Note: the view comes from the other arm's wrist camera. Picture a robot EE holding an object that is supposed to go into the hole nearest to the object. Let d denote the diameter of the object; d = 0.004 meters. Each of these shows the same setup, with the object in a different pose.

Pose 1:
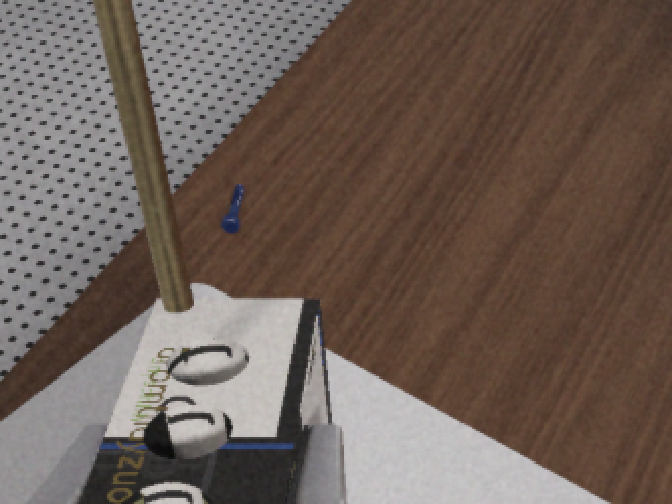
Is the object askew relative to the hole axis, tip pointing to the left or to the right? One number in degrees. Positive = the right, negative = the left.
1.1
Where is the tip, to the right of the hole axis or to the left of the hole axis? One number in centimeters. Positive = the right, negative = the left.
-0.24
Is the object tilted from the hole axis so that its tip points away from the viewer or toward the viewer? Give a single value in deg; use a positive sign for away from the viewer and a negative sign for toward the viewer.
-3.1
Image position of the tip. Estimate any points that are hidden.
[179, 305]

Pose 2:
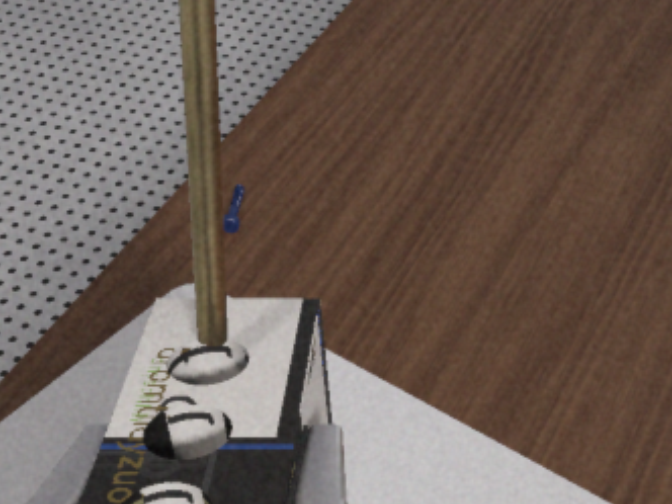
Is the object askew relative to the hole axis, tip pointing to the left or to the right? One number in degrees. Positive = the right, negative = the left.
-6.6
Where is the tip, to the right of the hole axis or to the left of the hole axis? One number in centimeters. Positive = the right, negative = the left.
0.12
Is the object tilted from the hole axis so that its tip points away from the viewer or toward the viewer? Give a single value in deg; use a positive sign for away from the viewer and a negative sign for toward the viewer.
-3.6
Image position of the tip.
[212, 338]
